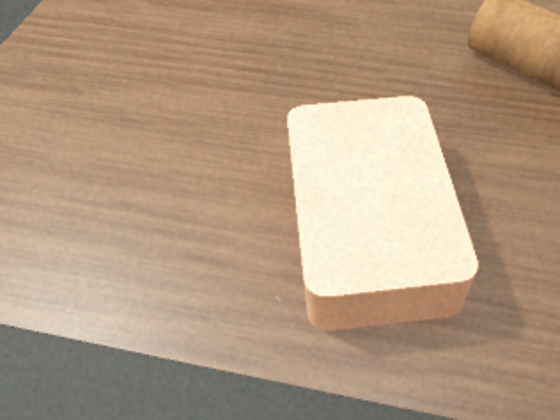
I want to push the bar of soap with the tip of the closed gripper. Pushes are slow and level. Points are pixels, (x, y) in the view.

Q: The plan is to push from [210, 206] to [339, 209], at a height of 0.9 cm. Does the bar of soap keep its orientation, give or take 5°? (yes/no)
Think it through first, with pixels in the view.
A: In the view, it goes mostly right.
The center of mass is at [371, 203]. Projected to the push's height, it's at [370, 208].
The push's line passes through the center of mass.
Pushing right, through the center of mass, slides it with almost no turn.
Answer: yes
